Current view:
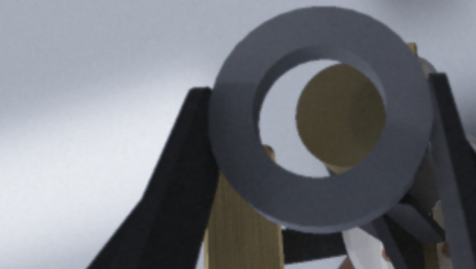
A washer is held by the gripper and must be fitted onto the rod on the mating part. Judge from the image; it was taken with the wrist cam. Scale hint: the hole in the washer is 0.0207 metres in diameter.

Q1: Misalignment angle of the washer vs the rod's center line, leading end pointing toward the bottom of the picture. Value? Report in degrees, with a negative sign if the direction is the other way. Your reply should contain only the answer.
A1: 2
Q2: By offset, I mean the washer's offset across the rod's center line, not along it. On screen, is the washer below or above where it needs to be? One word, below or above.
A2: below
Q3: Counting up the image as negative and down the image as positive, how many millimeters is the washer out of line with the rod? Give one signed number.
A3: +6.1 mm
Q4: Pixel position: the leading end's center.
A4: [322, 120]
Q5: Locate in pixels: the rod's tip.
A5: [346, 112]
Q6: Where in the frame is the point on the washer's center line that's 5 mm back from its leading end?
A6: [320, 111]
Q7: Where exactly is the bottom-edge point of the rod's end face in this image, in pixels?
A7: [346, 166]
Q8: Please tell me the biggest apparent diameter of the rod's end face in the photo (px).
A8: 107 px
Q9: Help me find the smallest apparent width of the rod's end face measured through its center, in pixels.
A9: 101 px
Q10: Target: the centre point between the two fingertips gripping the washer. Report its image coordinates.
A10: [322, 107]
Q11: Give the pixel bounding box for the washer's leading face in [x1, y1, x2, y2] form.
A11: [217, 22, 430, 233]
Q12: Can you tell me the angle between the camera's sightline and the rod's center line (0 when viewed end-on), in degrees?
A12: 18°
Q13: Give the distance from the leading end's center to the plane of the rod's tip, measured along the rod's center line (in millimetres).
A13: 19.7 mm
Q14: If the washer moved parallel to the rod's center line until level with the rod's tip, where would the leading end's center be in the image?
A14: [347, 145]
